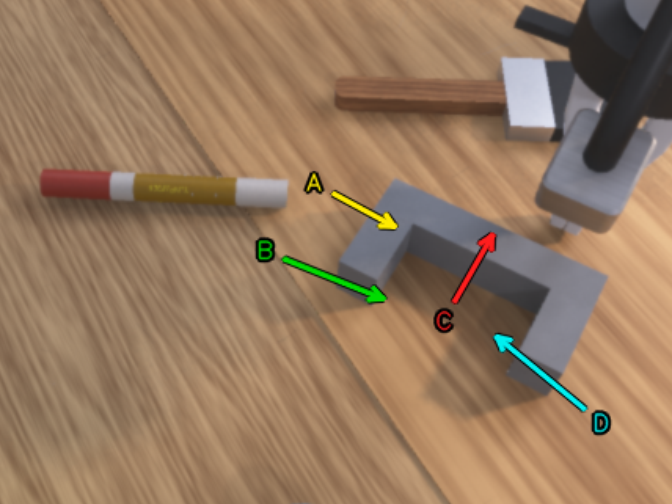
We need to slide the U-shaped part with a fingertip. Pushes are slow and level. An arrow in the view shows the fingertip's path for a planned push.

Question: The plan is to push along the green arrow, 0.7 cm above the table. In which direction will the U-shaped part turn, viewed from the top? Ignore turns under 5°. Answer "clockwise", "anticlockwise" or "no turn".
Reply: anticlockwise
